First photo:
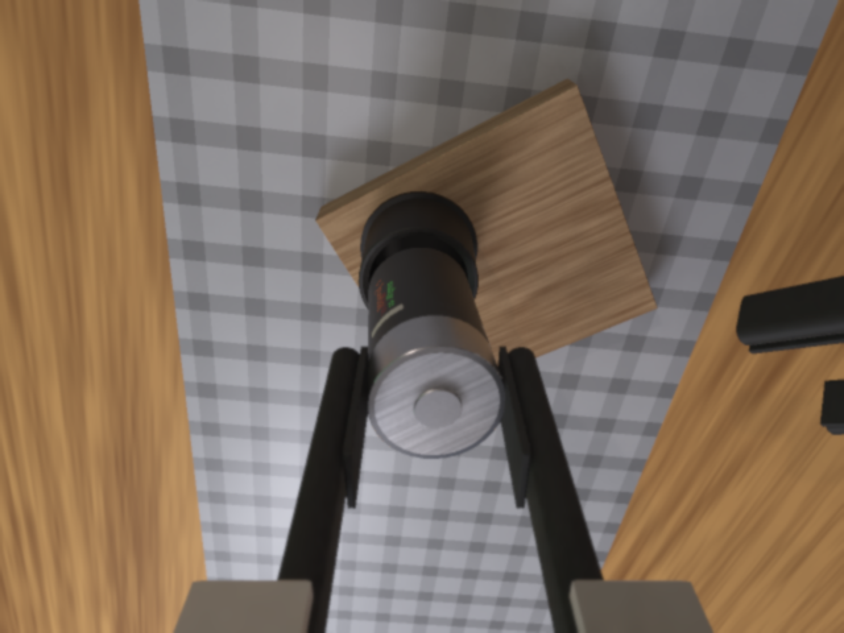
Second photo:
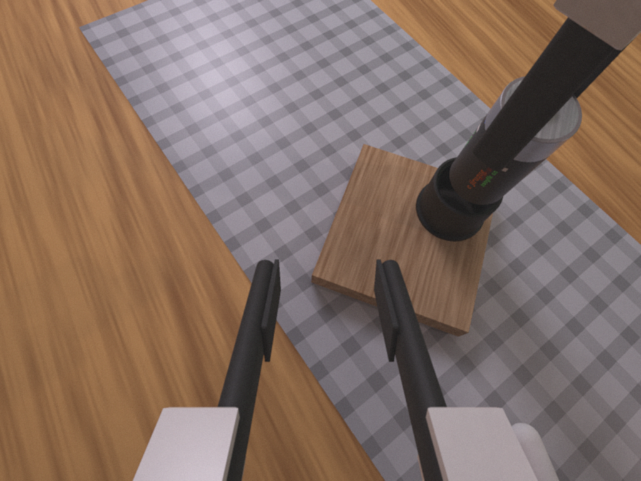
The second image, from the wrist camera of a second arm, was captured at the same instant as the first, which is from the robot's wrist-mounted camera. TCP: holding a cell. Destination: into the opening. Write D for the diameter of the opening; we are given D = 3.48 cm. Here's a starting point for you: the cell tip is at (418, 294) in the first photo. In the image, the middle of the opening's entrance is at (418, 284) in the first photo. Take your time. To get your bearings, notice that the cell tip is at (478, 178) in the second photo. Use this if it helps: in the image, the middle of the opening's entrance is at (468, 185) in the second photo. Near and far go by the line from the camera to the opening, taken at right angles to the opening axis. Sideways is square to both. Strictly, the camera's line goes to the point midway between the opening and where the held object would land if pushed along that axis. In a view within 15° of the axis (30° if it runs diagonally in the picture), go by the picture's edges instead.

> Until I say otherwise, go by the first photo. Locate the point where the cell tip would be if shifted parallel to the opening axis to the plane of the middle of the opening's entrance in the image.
(419, 280)
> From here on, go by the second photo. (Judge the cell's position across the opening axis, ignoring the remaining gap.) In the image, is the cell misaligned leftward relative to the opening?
No
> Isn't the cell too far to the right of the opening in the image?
Yes
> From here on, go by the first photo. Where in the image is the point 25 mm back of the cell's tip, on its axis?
(425, 331)
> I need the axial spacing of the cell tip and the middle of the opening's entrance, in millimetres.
10.4
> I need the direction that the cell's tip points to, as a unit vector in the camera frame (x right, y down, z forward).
[-0.08, -0.47, 0.88]
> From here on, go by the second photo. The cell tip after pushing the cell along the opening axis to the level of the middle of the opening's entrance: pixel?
(470, 187)
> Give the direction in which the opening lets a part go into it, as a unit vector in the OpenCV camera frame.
[-0.04, 0.39, 0.92]
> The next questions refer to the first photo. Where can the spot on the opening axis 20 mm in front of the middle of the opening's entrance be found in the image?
(418, 313)
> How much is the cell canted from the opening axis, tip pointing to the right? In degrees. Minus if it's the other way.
-4
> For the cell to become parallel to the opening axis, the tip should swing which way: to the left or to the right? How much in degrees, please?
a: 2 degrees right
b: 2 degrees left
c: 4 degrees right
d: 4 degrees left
c
